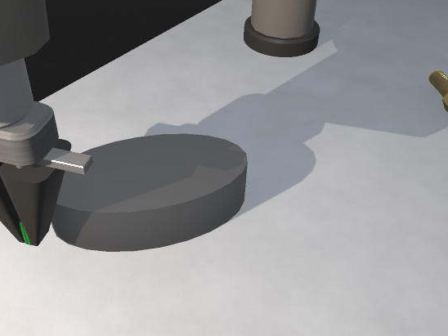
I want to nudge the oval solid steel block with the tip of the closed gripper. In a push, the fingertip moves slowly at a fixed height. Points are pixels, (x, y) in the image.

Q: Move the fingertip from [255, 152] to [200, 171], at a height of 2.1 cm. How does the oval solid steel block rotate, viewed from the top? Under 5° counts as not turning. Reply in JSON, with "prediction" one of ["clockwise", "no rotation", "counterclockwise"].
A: {"prediction": "no rotation"}

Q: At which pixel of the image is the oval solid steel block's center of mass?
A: [149, 189]

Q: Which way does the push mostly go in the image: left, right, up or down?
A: left
